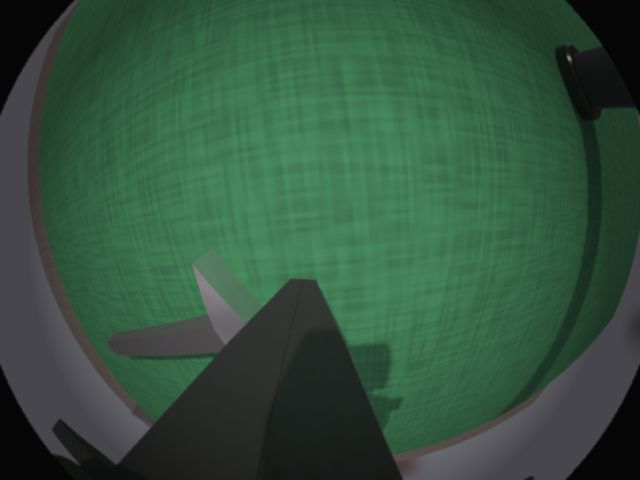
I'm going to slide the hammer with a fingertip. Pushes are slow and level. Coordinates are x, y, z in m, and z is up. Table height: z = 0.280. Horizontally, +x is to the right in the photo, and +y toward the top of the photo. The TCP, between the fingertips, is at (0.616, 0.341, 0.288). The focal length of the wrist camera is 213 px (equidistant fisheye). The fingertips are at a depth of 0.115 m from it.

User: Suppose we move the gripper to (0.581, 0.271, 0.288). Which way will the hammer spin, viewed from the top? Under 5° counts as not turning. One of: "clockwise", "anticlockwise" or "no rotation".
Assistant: clockwise

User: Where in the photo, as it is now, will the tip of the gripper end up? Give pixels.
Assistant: (260, 366)

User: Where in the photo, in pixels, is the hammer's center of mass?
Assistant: (230, 335)

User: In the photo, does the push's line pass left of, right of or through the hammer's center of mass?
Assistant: Right of it

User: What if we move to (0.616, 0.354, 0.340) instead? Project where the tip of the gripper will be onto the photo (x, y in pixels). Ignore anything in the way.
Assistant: (287, 336)
